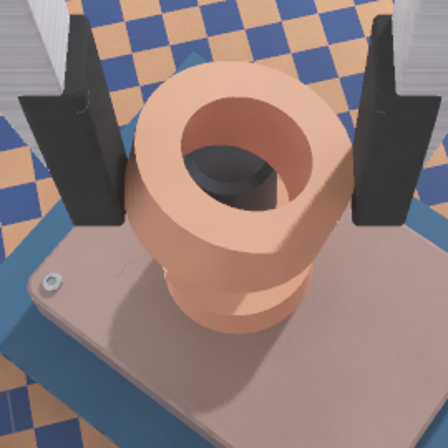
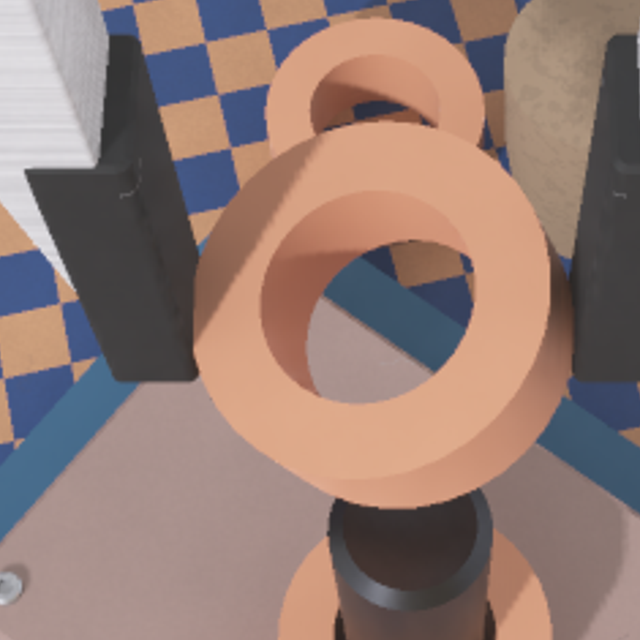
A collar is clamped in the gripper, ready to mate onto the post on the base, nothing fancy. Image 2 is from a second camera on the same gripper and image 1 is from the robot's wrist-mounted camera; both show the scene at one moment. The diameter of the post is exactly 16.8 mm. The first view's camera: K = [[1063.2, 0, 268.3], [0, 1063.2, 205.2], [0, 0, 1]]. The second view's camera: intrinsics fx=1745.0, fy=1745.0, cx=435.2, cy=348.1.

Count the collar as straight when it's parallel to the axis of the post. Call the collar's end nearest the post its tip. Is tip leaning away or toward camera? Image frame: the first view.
toward

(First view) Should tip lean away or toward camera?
away

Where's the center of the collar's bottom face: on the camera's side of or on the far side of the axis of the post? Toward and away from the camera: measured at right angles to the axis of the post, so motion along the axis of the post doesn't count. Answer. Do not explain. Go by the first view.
Camera's side

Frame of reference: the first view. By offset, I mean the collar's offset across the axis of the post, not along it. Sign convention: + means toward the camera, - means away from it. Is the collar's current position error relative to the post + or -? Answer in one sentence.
The error is +.

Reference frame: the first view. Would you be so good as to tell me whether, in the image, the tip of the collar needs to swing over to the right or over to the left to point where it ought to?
It needs to swing 14.5° over to the right.

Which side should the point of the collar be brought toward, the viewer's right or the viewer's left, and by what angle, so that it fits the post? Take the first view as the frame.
The viewer's right, 14.5°

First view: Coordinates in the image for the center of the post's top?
(230, 148)

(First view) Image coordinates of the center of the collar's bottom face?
(228, 198)

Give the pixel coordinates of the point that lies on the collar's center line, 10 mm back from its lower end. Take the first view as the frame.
(242, 165)

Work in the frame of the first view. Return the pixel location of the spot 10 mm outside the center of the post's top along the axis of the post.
(228, 121)

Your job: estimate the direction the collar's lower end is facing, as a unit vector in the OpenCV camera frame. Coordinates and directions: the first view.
[-0.24, 0.49, 0.84]

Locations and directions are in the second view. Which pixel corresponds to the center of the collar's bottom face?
(405, 337)

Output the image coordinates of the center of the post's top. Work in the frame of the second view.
(410, 525)

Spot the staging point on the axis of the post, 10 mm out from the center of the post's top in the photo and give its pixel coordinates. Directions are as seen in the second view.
(408, 493)

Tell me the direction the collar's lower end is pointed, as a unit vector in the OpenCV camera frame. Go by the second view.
[0.24, 0.27, 0.93]

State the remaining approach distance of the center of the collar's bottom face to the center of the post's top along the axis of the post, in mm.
12 mm

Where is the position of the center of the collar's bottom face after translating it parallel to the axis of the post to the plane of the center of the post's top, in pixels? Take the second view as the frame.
(407, 385)

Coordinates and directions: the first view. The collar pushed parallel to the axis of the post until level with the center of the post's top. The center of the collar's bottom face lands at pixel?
(230, 227)
